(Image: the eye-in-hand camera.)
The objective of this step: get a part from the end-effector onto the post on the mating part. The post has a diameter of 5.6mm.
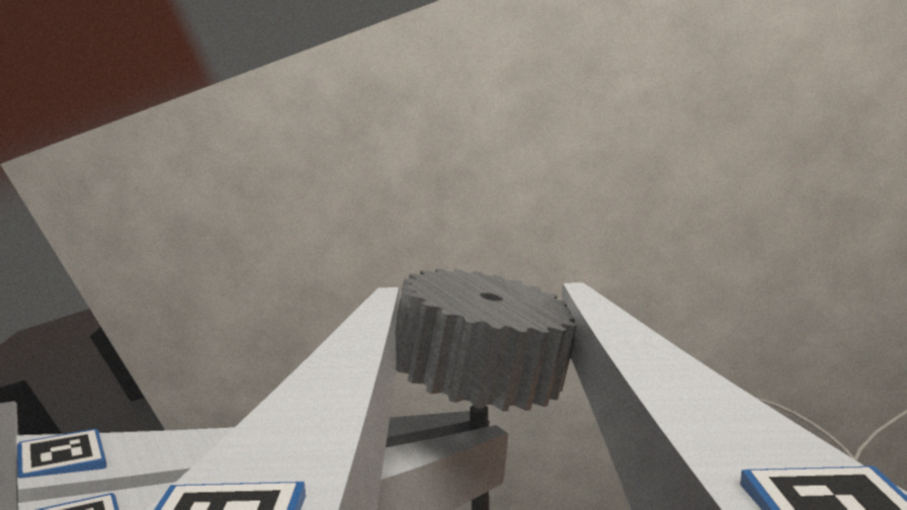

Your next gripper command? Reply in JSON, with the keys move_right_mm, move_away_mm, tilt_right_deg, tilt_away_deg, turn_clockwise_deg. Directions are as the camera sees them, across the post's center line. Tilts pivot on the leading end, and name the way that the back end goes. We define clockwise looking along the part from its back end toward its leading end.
{"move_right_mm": 0.6, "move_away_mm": 14.6, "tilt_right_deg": -12, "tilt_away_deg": -1, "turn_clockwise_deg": 0}
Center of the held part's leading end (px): (476, 367)
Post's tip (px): (479, 408)
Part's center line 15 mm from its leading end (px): (487, 316)
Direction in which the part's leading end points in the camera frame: [-0.19, 0.95, 0.24]
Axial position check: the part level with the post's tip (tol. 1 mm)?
No
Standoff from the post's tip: 19.9 mm
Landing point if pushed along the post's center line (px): (477, 433)
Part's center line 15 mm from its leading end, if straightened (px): (475, 315)
